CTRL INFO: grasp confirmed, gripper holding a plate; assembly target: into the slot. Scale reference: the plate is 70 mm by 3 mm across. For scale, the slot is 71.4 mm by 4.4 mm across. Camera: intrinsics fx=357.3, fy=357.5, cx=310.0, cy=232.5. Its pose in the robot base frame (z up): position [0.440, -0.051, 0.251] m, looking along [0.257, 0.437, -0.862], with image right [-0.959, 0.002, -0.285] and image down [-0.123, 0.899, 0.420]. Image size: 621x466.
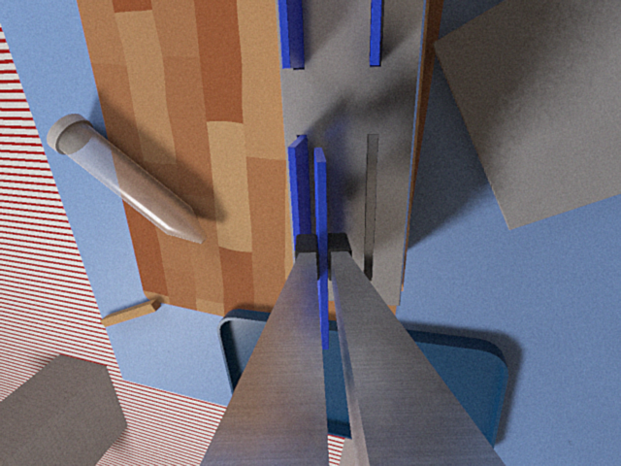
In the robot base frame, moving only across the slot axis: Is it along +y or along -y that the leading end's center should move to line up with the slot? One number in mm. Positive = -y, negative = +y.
3.0
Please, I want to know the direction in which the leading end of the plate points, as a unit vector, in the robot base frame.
[0.29, 0.10, -0.95]
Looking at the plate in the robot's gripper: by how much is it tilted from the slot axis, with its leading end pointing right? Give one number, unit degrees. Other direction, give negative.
-10
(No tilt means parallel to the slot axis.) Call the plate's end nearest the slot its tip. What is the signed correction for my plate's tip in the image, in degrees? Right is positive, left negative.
10°
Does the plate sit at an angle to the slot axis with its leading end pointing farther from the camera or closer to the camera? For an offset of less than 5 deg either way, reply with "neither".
Farther
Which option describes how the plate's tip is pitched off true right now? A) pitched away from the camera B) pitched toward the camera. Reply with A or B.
A
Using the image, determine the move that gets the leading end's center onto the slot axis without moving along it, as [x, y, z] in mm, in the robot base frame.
[-20.8, -3.0, -2.4]
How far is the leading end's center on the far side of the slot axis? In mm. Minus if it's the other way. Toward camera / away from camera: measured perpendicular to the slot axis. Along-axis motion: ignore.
6.1
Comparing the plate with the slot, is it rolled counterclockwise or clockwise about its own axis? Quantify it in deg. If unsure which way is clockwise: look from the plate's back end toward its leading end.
0 deg
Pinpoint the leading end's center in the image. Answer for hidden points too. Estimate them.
(319, 230)
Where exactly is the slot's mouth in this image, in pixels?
(370, 214)
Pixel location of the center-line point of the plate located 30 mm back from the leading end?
(322, 259)
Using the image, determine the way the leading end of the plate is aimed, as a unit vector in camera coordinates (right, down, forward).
[-0.01, -0.35, 0.94]
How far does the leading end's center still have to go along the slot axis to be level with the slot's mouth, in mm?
13.9 mm
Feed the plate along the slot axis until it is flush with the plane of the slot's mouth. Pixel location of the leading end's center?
(324, 217)
